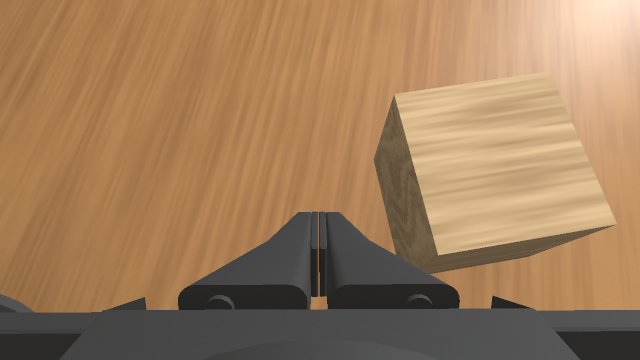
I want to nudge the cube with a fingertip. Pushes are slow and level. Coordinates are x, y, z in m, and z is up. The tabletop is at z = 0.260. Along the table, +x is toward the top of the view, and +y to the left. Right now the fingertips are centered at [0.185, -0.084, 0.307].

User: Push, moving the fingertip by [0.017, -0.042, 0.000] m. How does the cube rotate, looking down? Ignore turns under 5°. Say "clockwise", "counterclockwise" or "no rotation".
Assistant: no rotation
